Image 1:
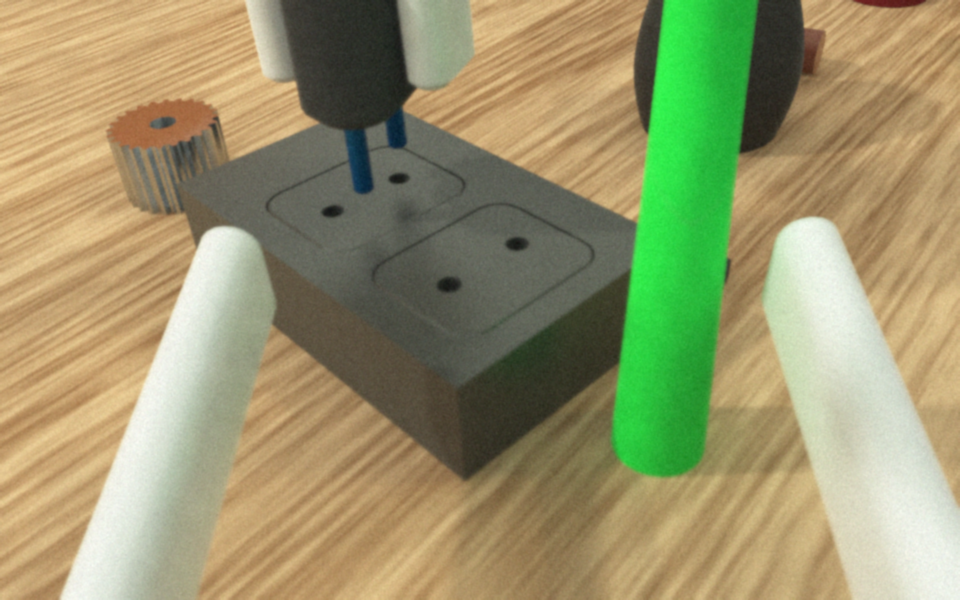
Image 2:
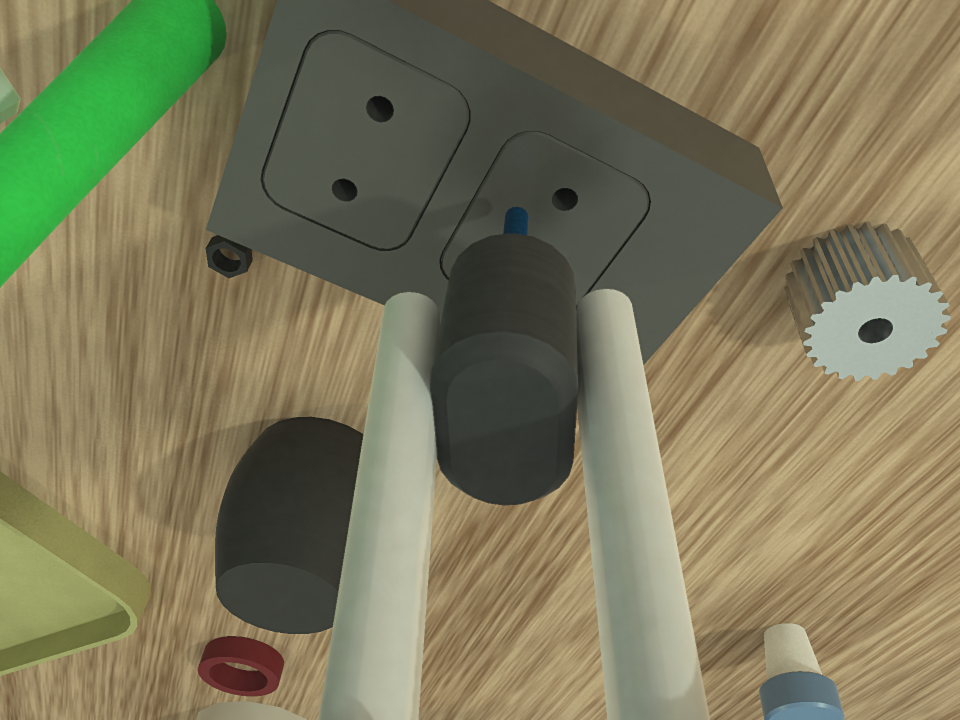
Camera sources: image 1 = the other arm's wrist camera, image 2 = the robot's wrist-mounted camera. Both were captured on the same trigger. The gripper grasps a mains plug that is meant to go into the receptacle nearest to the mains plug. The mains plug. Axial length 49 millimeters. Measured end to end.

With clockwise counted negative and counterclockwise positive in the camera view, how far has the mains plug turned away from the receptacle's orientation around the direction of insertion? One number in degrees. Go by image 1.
+28.2°
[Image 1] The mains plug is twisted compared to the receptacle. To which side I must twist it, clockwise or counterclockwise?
Clockwise
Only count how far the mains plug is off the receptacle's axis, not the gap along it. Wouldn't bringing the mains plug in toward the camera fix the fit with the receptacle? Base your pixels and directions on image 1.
No
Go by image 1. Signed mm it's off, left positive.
-4.2 mm
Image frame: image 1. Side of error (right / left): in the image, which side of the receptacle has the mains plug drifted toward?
Right
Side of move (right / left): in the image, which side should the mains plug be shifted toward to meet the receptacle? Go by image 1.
Left
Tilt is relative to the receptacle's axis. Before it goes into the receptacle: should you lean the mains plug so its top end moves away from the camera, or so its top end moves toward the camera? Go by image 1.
away
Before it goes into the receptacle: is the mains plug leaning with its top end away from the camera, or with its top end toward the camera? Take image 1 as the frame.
toward
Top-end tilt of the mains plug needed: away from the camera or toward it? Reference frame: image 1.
The top end needs tilting 1.6° away from the camera.
